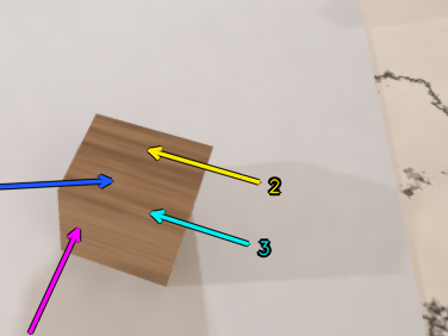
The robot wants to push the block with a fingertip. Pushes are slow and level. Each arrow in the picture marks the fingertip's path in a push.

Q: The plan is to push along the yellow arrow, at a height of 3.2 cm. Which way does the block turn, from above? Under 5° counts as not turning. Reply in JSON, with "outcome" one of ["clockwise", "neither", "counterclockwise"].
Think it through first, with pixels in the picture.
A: The push goes from (258, 182) to (150, 150).
In the picture, it goes mostly left.
The center of mass is at (131, 202). Projected to the push's height, it's at (135, 180).
The push's line passes above the center of mass.
Pushing left, above the center of mass, turns it counterclockwise.
Answer: {"outcome": "counterclockwise"}
